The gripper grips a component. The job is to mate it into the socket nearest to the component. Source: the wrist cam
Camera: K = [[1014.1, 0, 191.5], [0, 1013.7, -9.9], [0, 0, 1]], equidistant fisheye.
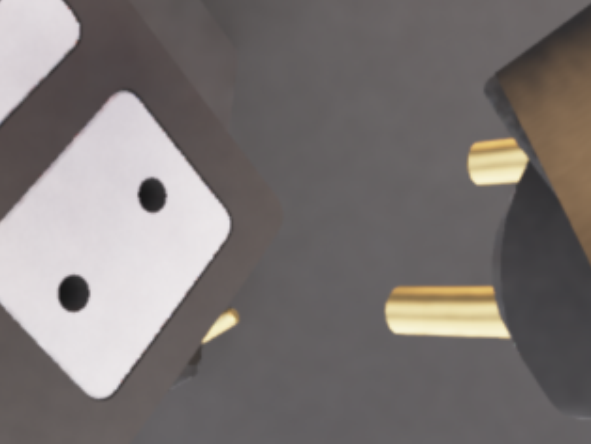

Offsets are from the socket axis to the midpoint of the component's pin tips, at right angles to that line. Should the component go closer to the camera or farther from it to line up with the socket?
Farther
